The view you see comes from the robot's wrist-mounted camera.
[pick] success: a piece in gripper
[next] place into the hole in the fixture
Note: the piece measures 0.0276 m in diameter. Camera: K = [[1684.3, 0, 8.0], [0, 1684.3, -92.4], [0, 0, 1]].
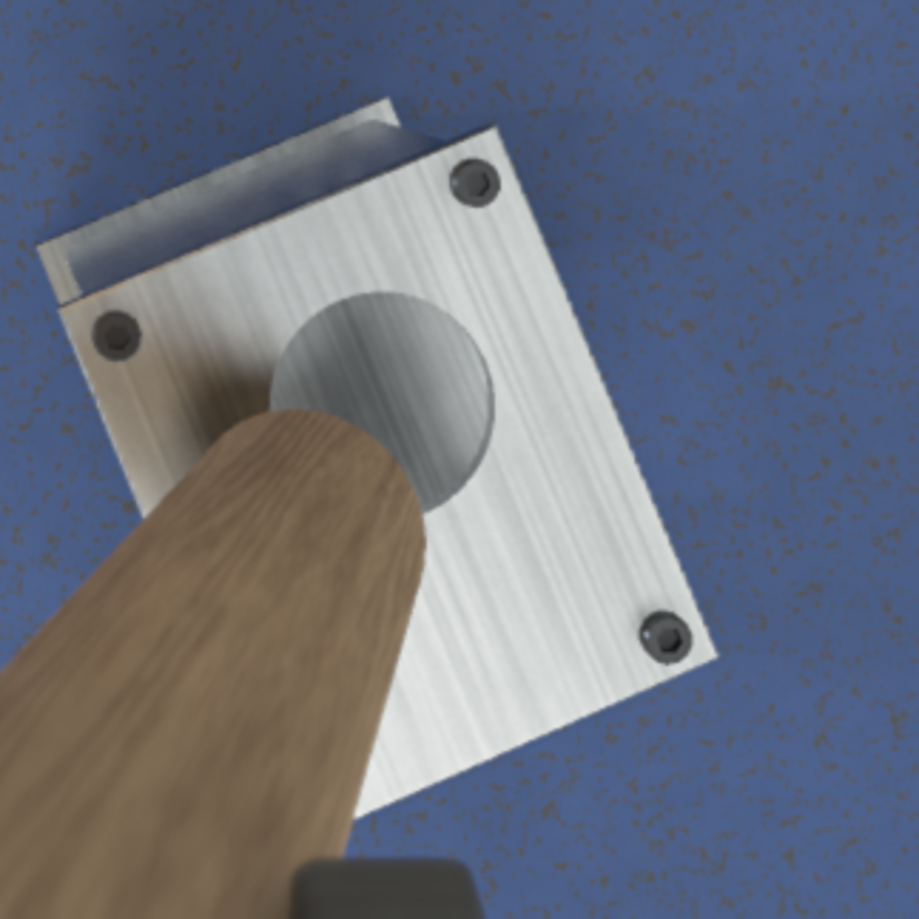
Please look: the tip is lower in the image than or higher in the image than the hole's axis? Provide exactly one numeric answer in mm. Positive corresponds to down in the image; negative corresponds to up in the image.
10.6
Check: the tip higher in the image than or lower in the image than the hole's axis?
lower
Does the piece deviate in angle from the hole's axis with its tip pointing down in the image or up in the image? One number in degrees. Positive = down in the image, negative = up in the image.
3
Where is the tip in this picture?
(303, 531)
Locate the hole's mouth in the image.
(382, 406)
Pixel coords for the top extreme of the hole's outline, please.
(381, 291)
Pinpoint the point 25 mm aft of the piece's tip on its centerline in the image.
(266, 596)
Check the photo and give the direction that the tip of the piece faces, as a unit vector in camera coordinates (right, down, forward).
[0.31, 0.09, 0.95]
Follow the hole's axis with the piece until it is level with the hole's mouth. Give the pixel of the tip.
(278, 494)
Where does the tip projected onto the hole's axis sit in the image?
(414, 437)
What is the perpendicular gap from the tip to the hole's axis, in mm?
16.8
